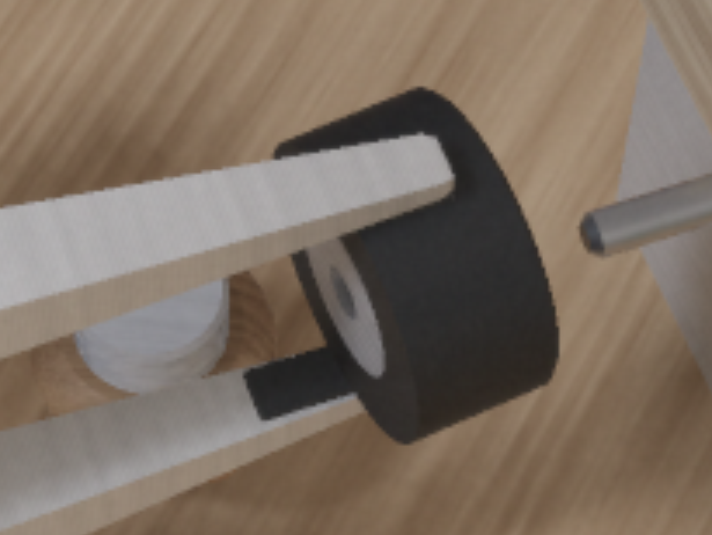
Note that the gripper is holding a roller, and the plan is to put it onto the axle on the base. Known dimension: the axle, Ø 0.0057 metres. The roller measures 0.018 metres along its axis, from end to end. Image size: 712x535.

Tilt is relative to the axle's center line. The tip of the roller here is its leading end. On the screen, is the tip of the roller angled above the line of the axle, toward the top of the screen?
Yes

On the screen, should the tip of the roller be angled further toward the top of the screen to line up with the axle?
No

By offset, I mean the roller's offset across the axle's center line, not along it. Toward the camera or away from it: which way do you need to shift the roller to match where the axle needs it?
Toward

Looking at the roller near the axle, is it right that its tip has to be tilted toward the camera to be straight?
Yes

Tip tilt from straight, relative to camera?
3° away from the camera.

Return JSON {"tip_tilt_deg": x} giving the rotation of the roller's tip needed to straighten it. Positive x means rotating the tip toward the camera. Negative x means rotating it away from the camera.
{"tip_tilt_deg": 3}

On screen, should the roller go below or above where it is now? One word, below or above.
below

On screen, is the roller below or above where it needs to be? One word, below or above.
above

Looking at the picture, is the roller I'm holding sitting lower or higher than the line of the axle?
higher
